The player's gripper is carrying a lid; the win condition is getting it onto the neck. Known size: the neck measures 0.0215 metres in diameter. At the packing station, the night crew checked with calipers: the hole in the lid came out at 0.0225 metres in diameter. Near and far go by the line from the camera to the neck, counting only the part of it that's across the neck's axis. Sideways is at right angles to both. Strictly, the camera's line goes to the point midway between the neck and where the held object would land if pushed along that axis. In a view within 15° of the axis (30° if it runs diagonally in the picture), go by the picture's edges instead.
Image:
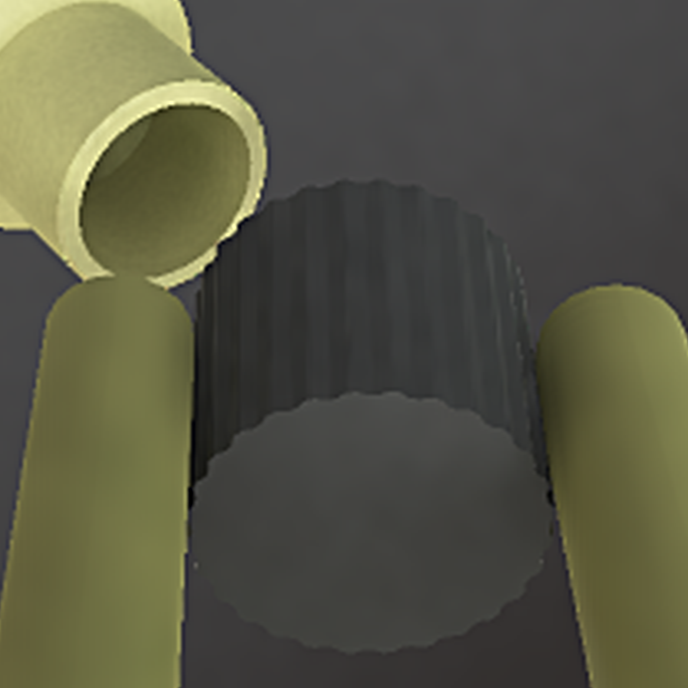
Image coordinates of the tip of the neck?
[166, 192]
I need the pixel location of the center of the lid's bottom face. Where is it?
[360, 310]
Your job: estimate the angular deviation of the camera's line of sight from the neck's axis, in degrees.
43
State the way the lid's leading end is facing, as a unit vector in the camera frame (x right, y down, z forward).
[0.00, -0.57, 0.82]
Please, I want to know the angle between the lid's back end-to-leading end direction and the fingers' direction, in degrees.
10
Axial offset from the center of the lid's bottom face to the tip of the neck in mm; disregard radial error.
24 mm
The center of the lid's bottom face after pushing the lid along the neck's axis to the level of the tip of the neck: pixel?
[212, 179]
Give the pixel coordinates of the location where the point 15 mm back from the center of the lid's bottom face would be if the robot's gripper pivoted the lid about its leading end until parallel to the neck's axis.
[468, 405]
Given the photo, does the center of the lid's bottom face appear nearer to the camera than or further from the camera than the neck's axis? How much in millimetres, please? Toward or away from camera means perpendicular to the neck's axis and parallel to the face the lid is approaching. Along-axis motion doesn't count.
3 mm further
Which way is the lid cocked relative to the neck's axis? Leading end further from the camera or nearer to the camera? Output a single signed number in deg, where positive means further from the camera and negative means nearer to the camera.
17
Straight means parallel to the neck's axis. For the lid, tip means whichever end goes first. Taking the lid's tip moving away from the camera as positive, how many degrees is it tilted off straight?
17°
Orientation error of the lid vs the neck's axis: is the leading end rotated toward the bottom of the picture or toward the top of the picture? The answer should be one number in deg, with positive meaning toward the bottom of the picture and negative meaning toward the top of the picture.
-28
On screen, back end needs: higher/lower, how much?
Higher, 28°
